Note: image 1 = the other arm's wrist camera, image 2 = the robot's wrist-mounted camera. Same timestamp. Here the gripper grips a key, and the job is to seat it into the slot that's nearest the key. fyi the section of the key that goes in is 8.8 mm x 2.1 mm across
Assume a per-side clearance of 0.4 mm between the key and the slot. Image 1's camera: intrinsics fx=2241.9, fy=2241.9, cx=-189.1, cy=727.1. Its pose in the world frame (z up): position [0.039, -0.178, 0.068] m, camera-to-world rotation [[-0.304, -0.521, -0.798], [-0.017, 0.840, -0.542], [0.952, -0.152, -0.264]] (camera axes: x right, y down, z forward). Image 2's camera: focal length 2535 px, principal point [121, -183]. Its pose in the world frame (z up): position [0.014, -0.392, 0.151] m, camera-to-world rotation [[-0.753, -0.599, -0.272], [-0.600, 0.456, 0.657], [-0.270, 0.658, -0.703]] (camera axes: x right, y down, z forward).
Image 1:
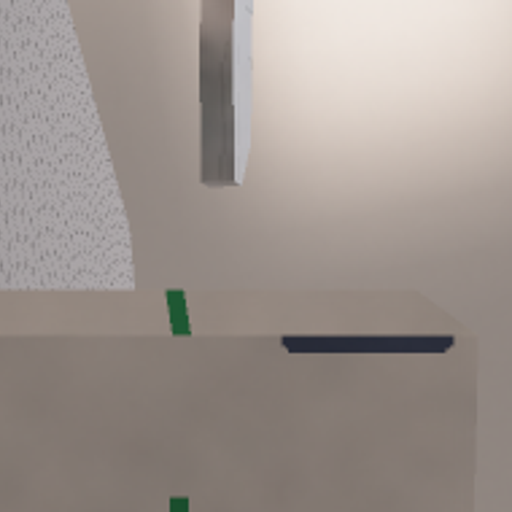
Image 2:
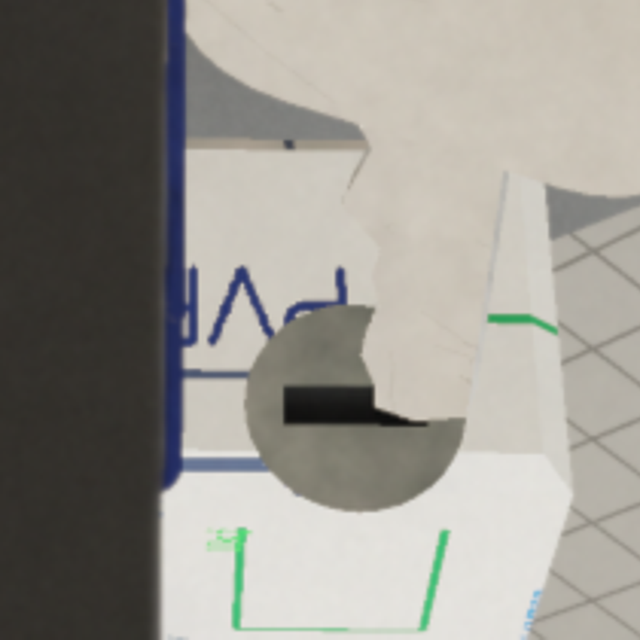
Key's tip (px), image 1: [221, 184]
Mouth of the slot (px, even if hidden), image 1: [148, 374]
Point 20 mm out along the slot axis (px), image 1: [152, 45]
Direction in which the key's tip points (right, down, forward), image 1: [0.01, 0.99, 0.12]
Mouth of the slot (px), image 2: [354, 406]
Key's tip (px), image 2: [400, 398]
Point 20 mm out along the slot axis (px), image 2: [373, 269]
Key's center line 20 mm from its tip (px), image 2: [415, 246]
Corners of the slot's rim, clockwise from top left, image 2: [283, 385], [425, 387], [427, 426], [283, 425]
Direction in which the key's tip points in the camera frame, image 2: [0.05, 0.61, 0.79]
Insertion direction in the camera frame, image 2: [0.02, 0.60, 0.80]
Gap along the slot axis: 11.9 mm
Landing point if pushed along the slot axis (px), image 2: [387, 474]
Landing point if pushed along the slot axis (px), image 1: [218, 376]
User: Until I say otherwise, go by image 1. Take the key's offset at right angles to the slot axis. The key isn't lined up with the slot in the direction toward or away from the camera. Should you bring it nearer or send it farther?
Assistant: Nearer
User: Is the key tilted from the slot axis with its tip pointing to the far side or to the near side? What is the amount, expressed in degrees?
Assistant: 2° to the far side
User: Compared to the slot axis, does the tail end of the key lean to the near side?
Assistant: Yes
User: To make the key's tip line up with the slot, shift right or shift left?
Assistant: Left
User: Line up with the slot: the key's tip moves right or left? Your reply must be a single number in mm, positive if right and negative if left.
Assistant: -4.4
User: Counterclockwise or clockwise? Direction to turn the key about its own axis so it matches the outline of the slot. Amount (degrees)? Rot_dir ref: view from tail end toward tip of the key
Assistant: 21° counterclockwise
